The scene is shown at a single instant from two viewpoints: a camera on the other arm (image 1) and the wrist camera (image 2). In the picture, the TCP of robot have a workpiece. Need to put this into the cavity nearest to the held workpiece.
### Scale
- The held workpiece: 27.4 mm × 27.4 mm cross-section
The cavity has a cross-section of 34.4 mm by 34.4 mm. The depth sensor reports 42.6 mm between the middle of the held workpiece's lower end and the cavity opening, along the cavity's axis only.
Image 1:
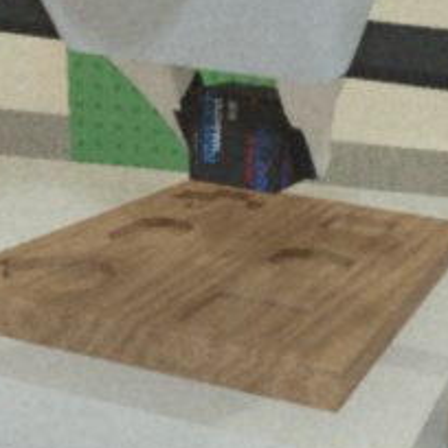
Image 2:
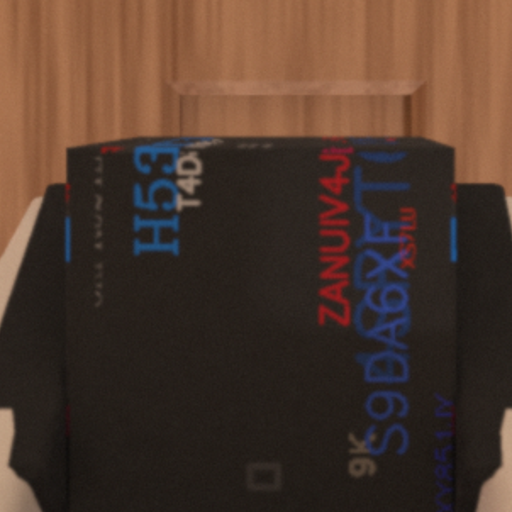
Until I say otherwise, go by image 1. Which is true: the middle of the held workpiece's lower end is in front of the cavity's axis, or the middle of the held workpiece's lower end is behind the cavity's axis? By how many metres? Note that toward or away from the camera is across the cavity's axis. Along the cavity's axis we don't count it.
0.0014 m in front
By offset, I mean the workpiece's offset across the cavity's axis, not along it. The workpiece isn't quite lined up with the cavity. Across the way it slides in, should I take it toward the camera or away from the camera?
away
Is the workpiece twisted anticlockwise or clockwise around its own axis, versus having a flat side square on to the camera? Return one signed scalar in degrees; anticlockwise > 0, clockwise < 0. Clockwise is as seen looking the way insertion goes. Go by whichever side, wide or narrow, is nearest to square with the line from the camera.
-23
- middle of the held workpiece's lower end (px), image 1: [250, 179]
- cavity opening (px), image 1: [245, 310]
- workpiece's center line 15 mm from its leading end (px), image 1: [253, 127]
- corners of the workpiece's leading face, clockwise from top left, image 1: [188, 180], [228, 164], [309, 178], [276, 194]
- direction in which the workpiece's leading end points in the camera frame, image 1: [-0.09, 0.89, 0.44]
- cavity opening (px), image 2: [294, 211]
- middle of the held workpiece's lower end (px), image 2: [281, 275]
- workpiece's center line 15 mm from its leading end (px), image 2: [270, 310]
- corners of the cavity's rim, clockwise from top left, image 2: [177, 94], [412, 94], [412, 329], [177, 329]
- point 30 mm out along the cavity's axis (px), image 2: [283, 242]
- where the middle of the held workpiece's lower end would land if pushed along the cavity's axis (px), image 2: [297, 220]
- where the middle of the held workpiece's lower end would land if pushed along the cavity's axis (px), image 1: [244, 312]
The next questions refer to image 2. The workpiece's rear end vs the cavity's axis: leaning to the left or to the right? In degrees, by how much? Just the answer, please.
0 degrees
